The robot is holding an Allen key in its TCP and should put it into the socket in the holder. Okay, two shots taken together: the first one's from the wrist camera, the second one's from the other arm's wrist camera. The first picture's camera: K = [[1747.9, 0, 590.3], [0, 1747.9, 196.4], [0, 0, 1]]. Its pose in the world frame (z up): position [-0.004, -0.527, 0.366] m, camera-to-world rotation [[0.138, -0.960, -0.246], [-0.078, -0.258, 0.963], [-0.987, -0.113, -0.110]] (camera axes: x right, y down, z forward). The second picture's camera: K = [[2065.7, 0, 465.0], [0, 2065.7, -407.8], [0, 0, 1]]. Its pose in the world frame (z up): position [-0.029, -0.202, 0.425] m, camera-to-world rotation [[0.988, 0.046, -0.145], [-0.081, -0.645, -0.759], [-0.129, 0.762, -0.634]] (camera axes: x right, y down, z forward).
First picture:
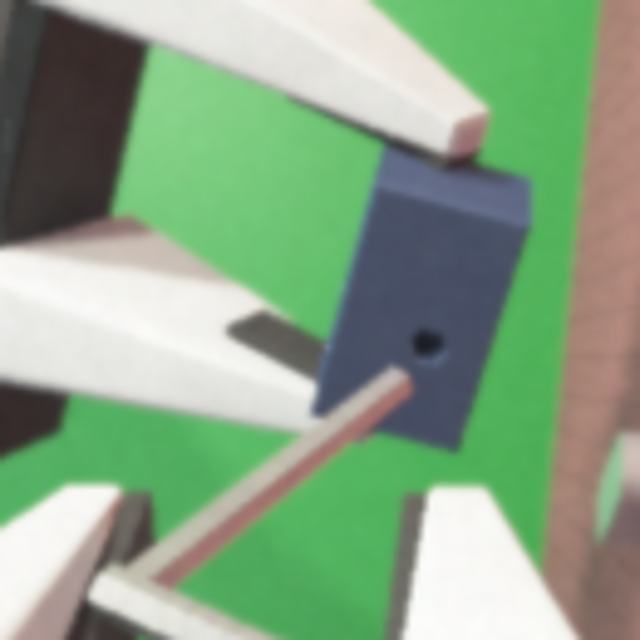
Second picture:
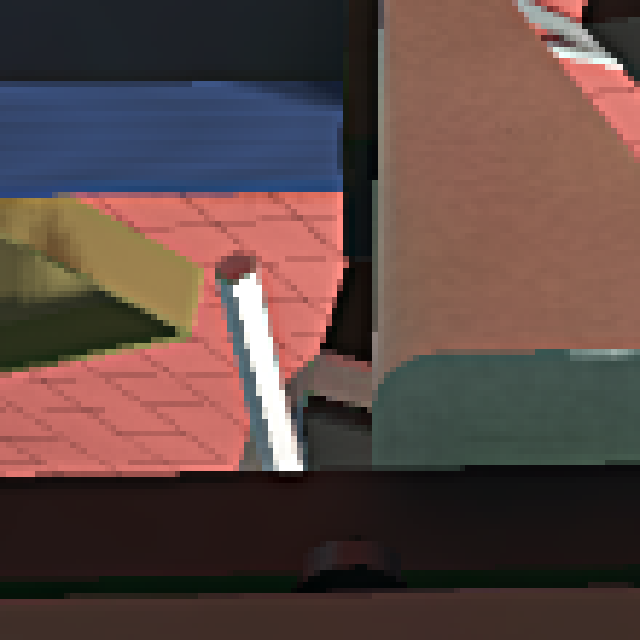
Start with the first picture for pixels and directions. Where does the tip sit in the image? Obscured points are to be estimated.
x=396, y=384
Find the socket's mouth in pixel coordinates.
x=428, y=347
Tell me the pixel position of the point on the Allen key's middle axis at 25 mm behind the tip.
x=303, y=457
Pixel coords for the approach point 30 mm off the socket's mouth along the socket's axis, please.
x=412, y=473
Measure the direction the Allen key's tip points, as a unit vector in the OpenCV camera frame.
[0.22, -0.15, 0.96]
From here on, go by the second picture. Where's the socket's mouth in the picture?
x=95, y=48
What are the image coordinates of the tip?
x=235, y=266
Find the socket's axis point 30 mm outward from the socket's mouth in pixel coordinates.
x=137, y=230
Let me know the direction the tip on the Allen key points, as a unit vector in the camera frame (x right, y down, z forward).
[-0.10, -0.85, -0.52]
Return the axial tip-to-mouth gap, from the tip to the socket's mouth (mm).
28.1 mm
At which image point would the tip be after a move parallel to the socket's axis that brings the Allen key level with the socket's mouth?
x=209, y=98
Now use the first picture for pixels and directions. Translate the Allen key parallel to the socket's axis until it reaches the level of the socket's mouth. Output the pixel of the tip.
x=413, y=275
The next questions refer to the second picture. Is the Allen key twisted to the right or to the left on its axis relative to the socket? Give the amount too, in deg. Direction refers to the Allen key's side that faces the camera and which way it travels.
Unclear from this view: probably between 8° left and 22° right. I'd look again from closer, or from another side.
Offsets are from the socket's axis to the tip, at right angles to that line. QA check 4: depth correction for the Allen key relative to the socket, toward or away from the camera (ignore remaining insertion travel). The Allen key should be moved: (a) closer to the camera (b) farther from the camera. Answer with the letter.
b
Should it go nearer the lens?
No
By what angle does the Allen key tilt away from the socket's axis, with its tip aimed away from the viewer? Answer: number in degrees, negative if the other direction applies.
18
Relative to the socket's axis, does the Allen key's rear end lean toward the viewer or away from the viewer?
Toward
